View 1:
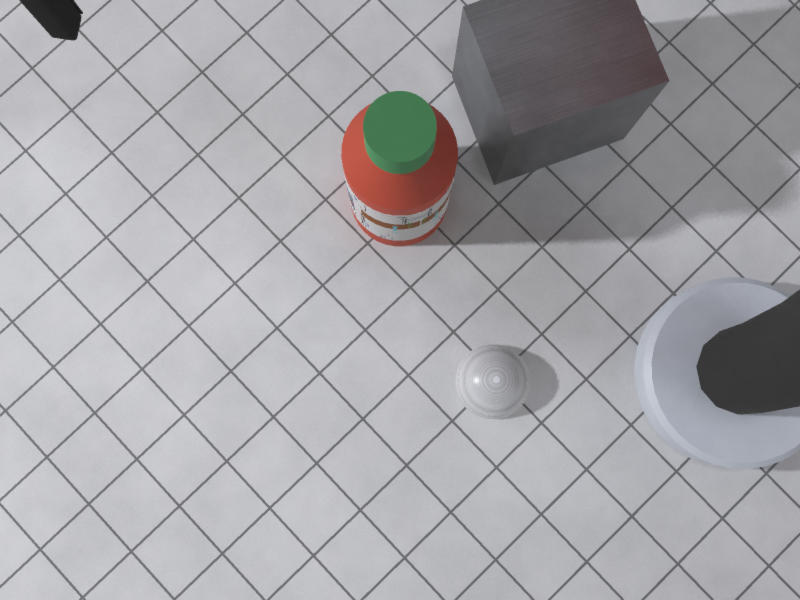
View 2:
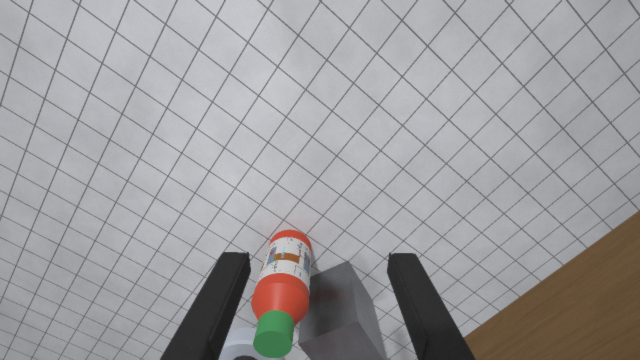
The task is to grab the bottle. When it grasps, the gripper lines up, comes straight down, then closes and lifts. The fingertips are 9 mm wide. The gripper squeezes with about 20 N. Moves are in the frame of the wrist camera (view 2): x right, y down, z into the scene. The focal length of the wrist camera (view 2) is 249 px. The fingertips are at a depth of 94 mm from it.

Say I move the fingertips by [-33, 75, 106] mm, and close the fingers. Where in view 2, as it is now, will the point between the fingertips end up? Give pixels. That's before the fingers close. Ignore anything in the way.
[278, 312]

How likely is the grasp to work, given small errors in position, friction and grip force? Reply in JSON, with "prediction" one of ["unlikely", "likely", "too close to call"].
{"prediction": "likely"}
